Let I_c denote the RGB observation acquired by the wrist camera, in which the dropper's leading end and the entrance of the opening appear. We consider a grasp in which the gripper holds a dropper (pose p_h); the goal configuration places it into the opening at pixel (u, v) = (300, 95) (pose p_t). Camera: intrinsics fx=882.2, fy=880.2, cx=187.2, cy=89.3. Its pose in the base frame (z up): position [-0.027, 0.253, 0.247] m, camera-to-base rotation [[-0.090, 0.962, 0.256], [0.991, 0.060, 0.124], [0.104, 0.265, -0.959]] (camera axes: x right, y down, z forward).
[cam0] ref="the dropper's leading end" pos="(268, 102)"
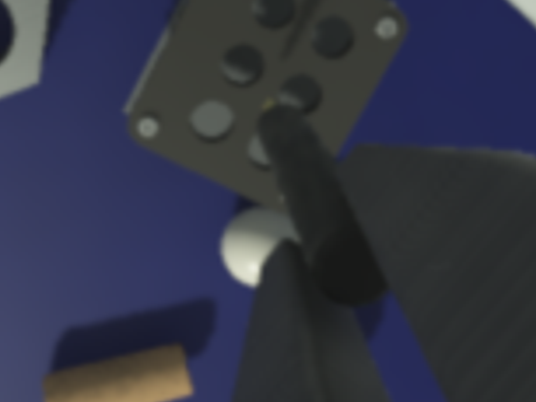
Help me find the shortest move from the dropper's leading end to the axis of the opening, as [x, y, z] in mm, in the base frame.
[-0.7, 8.9, 0.9]
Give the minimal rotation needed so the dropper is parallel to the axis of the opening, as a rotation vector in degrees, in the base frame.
[1, 2, 0]
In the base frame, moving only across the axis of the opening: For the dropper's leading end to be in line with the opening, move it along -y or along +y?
+y
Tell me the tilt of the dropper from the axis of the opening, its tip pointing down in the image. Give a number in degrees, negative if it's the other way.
1
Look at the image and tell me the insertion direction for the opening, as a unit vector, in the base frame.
[0.04, 0.11, -0.99]
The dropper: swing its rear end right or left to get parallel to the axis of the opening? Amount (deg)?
Left, 1 degree
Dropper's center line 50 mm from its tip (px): (296, 155)
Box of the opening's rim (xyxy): [279, 74, 322, 116]
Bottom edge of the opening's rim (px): (300, 116)
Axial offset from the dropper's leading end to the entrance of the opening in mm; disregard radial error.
Can't tell exactly from nearly end-on: roughly 0 to 16 mm. A side view would settle it.
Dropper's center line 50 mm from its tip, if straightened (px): (291, 162)
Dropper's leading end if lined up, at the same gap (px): (305, 102)
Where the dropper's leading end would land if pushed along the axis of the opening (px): (265, 94)
